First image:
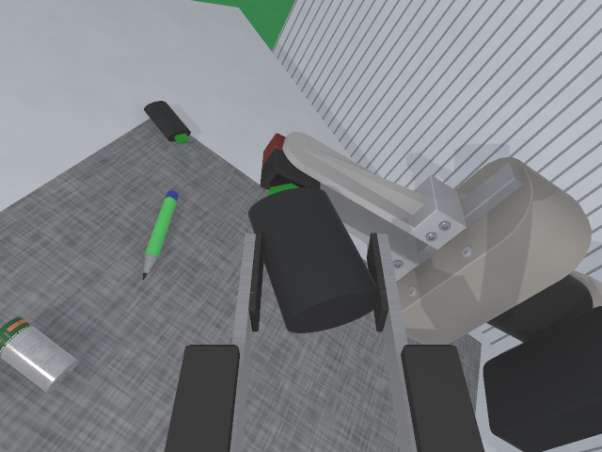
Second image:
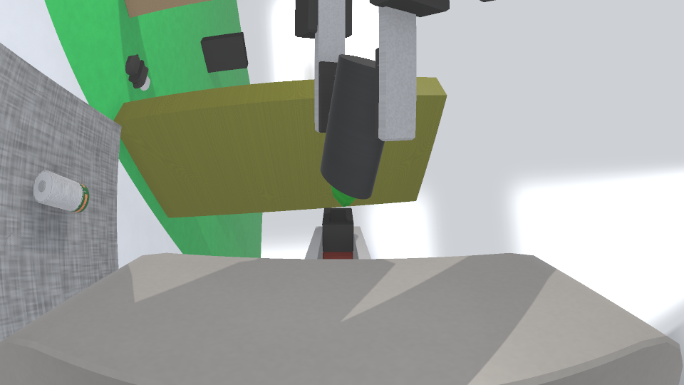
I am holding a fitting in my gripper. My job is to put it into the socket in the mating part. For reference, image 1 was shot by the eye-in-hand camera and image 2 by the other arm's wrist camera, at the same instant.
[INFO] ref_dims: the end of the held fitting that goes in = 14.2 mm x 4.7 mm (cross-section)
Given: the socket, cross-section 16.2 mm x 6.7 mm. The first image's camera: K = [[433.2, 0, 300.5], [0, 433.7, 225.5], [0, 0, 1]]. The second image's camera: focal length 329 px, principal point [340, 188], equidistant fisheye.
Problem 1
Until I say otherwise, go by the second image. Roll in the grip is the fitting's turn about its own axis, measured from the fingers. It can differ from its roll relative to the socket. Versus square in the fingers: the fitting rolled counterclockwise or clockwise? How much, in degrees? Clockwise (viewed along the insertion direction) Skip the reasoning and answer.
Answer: 0°

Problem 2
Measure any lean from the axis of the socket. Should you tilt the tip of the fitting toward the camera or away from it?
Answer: toward

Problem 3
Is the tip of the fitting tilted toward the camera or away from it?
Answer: away

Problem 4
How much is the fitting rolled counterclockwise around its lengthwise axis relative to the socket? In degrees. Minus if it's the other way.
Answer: +31

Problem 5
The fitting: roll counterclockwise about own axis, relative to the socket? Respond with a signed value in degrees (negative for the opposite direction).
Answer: +31

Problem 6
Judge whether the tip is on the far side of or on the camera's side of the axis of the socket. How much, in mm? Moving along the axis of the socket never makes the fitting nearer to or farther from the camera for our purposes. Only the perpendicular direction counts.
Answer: 4.9 mm to the far side

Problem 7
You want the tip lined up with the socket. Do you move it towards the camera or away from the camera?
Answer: towards

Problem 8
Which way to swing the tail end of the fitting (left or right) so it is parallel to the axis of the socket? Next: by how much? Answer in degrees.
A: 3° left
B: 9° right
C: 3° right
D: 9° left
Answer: D

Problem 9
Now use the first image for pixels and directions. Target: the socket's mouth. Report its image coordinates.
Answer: [290, 187]

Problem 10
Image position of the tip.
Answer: [280, 188]

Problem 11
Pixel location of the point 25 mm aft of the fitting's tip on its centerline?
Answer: [300, 233]

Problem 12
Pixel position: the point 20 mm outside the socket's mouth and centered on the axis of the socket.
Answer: [289, 223]

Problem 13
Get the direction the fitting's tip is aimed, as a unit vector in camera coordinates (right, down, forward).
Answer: [-0.31, -0.69, 0.66]

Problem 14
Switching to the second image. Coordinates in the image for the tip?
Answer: [340, 201]

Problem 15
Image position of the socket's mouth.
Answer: [337, 215]

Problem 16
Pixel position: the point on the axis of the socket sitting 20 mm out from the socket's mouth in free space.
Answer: [337, 168]

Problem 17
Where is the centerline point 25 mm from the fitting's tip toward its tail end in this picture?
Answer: [351, 147]

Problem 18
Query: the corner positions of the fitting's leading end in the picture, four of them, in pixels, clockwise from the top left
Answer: [333, 196], [338, 195], [348, 206], [343, 207]

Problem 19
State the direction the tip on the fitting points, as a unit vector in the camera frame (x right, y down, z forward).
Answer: [-0.17, 0.86, 0.49]

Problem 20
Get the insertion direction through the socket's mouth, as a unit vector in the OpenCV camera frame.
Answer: [0.00, 0.97, 0.24]

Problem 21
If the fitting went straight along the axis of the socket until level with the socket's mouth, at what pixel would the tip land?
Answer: [340, 211]

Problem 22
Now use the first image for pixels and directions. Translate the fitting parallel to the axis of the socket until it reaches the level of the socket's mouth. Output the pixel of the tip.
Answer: [281, 180]
